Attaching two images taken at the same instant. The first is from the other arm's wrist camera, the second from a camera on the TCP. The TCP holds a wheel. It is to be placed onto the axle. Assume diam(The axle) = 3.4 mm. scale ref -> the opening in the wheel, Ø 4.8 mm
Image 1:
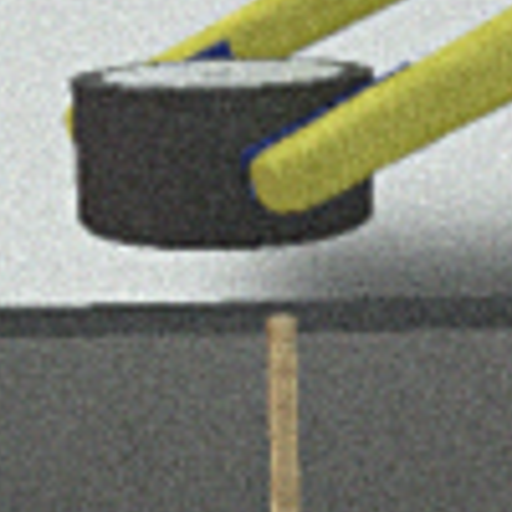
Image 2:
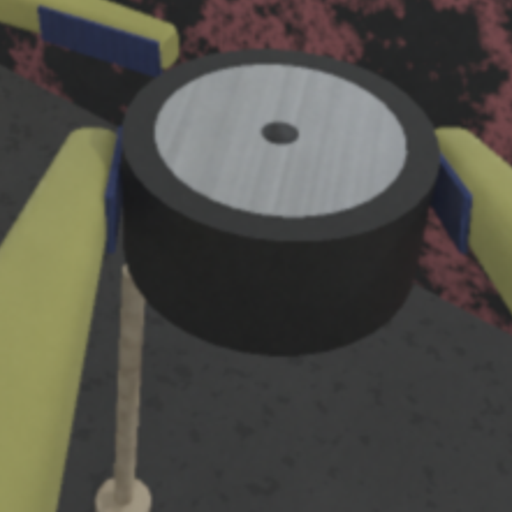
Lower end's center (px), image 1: (225, 219)
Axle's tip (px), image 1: (280, 318)
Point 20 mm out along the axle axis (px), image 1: (276, 153)
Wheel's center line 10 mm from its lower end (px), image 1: (223, 144)
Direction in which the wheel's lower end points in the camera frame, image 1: [0.04, 0.97, 0.24]
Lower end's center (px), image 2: (268, 247)
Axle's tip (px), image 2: (134, 268)
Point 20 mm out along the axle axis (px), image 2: (139, 161)
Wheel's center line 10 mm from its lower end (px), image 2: (274, 190)
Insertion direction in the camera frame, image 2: [-0.06, 0.80, 0.60]
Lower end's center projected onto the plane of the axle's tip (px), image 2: (260, 296)
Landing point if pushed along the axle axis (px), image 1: (227, 289)

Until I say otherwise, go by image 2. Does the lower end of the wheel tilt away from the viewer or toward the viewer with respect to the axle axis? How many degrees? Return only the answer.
0.8 degrees toward

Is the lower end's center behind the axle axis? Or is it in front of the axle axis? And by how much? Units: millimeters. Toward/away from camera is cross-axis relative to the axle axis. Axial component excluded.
2.8 mm in front

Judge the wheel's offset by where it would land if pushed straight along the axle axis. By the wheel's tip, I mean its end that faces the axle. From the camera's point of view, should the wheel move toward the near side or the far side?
Toward the far side.

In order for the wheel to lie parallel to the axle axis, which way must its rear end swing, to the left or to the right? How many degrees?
2.3 degrees right

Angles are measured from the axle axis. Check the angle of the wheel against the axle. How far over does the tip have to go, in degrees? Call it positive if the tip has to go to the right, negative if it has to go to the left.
-2.3°

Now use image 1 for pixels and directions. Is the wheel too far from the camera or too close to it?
Too far from the camera, by 17.2 mm.

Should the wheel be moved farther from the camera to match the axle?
No
